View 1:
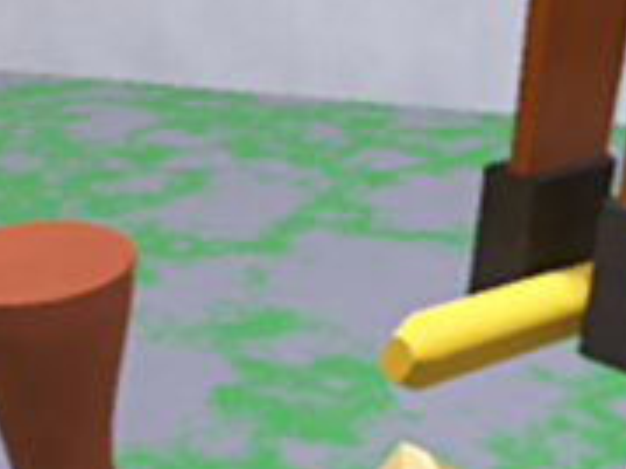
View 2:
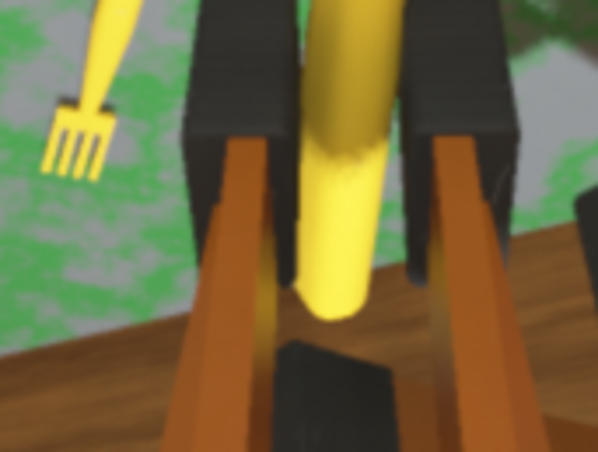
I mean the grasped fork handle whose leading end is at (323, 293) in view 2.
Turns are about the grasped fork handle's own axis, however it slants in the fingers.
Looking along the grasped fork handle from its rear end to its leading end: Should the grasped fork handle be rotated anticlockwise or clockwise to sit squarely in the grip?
clockwise
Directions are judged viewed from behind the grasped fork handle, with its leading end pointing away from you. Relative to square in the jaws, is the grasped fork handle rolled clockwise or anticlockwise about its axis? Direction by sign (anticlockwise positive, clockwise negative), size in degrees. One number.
30
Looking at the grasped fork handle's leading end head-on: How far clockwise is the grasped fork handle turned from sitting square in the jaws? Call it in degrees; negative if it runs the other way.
30
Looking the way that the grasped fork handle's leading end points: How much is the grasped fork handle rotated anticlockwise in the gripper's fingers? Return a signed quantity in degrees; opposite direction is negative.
30
